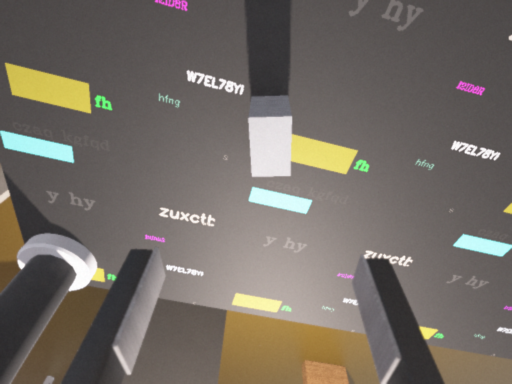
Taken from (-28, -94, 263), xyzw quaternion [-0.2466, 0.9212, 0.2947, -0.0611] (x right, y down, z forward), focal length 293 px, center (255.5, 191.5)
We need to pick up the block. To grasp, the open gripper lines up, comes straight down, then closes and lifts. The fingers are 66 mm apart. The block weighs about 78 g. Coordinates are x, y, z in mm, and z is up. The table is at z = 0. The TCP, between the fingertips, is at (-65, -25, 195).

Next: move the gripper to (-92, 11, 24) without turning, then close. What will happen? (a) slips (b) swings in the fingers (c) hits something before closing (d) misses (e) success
e

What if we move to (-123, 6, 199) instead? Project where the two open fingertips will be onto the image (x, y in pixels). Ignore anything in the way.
(263, 358) and (415, 364)

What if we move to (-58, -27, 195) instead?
(144, 250) and (343, 257)

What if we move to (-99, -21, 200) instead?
(243, 311) and (425, 318)

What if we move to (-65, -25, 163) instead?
(184, 203) and (337, 209)

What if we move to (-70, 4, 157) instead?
(175, 240) and (306, 245)

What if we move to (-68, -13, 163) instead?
(180, 225) and (325, 230)

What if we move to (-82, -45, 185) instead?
(234, 224) and (423, 230)
